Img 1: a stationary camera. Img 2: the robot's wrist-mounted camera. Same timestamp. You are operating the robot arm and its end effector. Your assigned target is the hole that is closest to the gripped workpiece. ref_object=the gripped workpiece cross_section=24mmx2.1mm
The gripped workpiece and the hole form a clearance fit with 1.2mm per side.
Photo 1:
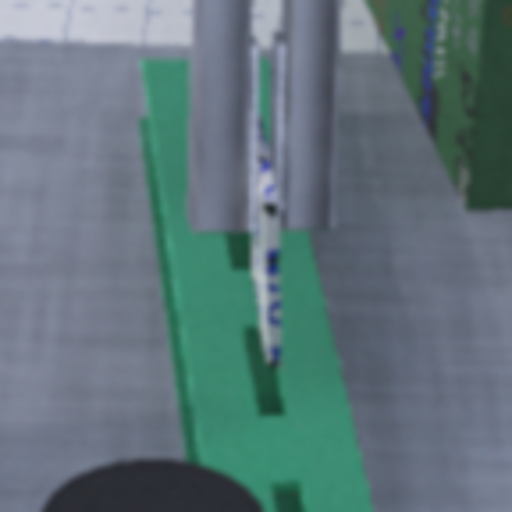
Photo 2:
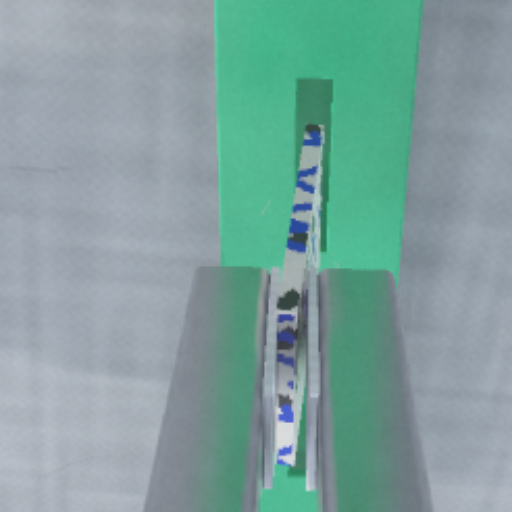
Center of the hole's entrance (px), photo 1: (264, 369)
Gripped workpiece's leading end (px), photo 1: (267, 322)
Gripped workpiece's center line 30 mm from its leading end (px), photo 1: (262, 166)
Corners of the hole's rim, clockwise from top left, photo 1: (242, 326), (269, 325), (287, 415), (259, 416)
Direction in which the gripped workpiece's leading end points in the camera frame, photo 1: [-0.02, 0.89, 0.46]
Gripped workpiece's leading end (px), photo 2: (312, 203)
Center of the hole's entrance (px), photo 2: (312, 170)
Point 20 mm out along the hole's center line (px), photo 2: (312, 263)
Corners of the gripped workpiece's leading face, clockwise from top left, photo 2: (306, 122), (324, 124), (318, 275), (302, 274)
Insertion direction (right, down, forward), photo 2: [0.03, -0.64, 0.77]
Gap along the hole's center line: 8.4 mm
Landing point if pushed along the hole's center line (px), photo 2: (312, 167)
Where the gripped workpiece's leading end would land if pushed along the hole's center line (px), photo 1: (264, 367)

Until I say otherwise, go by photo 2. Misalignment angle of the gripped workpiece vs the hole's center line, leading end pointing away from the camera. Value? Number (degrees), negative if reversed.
-5

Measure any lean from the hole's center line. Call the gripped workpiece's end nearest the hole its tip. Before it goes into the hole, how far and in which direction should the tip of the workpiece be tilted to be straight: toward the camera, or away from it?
5° away from the camera

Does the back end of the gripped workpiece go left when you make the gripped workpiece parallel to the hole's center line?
No

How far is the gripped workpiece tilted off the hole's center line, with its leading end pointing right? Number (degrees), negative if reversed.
5

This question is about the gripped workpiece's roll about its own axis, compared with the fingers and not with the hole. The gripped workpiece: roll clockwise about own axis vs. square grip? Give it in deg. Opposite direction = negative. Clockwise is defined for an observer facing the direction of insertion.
0
